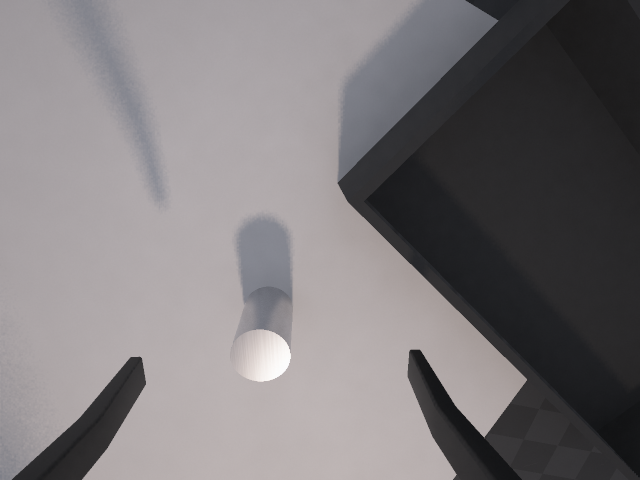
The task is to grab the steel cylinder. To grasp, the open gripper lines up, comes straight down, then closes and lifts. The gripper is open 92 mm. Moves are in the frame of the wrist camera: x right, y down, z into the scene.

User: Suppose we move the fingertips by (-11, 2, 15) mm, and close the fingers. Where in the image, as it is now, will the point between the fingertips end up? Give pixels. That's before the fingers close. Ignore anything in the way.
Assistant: (254, 359)

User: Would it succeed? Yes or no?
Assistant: No

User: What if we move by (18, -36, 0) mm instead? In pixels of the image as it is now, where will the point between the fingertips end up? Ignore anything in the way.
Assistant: (329, 265)

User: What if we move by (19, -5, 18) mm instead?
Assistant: (331, 338)

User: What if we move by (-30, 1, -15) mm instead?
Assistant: (176, 387)

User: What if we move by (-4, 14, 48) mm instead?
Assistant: (280, 363)

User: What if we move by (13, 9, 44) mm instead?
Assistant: (316, 354)

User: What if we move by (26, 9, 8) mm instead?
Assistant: (349, 384)

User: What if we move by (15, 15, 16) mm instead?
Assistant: (320, 391)

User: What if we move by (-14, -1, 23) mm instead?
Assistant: (251, 345)
